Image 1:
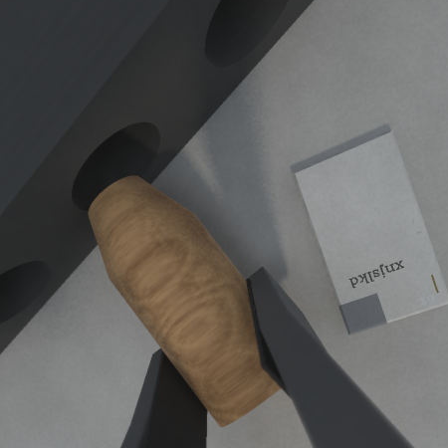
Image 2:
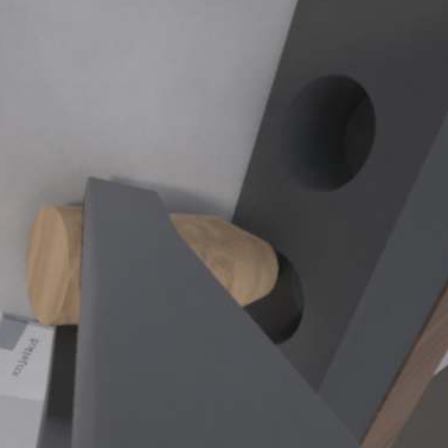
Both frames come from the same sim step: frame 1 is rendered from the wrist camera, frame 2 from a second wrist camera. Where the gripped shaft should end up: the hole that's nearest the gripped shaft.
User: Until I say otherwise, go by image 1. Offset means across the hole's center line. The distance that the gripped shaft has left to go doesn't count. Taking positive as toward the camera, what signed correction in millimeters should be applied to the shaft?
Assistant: +5.4 mm
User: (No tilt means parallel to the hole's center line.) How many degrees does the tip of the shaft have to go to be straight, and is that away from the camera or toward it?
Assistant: 2°, away from the camera
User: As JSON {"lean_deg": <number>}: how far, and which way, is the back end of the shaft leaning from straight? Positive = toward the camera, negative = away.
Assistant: {"lean_deg": -2}
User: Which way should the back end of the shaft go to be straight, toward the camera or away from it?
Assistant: Toward the camera, by 2°.
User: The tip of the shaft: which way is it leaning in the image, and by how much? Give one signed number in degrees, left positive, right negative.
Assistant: -5°
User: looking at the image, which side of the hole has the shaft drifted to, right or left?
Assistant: left
